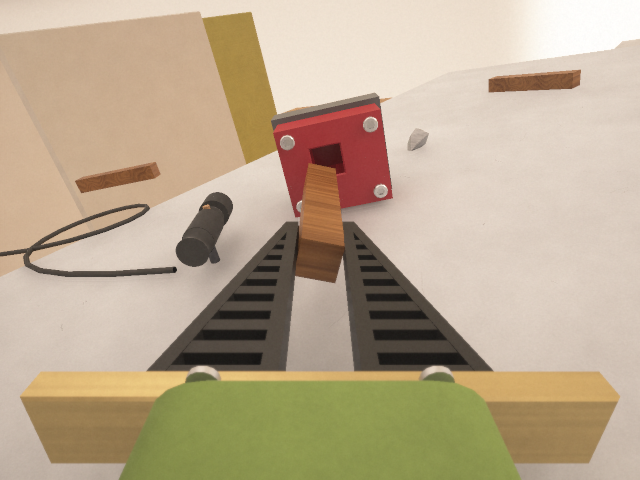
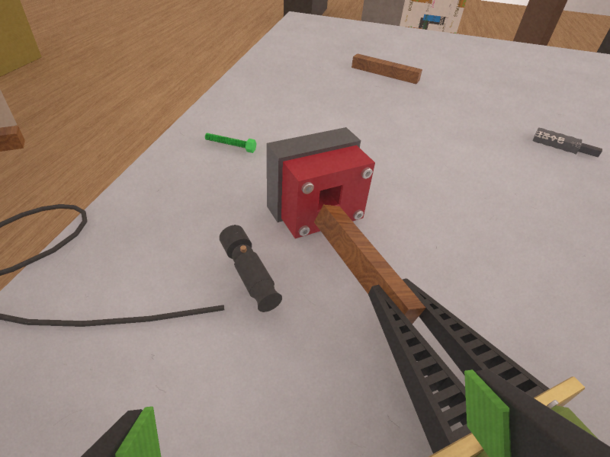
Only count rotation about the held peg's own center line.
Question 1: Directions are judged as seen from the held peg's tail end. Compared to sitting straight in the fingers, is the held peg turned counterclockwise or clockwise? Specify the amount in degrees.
Clockwise, 12°

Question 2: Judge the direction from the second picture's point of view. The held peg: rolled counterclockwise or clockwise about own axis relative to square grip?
Clockwise

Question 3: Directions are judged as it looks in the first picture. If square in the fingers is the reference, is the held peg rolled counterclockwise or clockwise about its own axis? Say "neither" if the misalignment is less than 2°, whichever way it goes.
Clockwise

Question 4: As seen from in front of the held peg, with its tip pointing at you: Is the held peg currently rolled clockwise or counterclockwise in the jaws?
Counterclockwise
